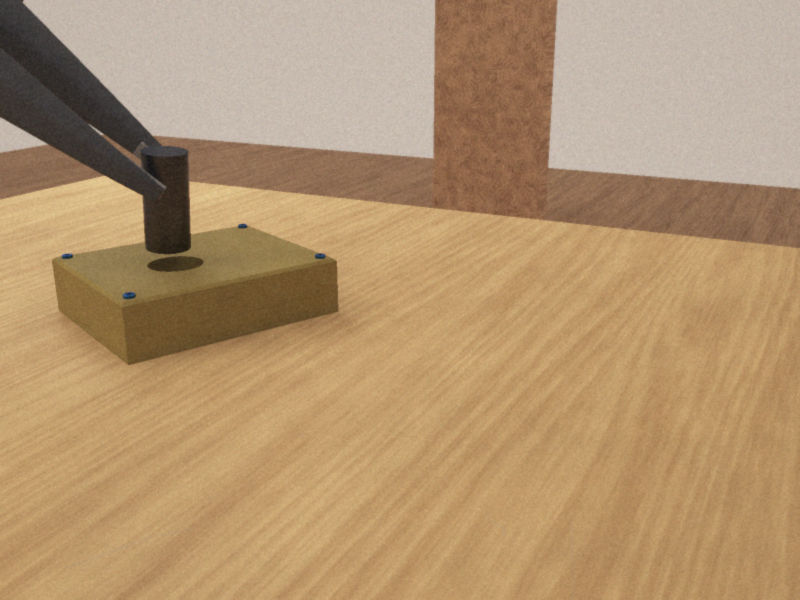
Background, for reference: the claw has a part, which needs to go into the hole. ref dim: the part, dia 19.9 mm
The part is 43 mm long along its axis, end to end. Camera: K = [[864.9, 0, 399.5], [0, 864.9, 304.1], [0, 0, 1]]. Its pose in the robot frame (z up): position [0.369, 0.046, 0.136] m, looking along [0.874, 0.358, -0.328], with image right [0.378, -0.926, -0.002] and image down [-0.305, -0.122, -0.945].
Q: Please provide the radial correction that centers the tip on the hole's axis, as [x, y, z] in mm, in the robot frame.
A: [1.0, -2.5, 0.0]

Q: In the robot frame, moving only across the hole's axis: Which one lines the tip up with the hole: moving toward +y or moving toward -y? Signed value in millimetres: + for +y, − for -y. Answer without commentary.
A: -3

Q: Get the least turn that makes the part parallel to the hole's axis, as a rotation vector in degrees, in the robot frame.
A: [-5, 2, 0]

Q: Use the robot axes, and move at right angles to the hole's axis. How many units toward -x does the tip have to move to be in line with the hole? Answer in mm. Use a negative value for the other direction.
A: -1

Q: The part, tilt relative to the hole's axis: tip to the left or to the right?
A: left

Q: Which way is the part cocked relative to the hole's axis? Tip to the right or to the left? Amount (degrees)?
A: 3° left

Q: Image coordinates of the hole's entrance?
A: [175, 263]

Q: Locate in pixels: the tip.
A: [168, 246]

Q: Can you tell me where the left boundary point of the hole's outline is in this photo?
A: [147, 265]

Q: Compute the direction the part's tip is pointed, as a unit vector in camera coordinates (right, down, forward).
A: [-0.07, 0.92, 0.38]

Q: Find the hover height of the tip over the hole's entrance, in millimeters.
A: 8

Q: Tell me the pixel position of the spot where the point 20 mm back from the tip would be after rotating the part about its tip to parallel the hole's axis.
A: [164, 202]

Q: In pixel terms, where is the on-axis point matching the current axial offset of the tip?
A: [174, 246]

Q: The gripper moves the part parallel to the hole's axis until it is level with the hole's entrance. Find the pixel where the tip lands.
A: [169, 263]

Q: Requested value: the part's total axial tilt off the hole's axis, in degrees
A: 5
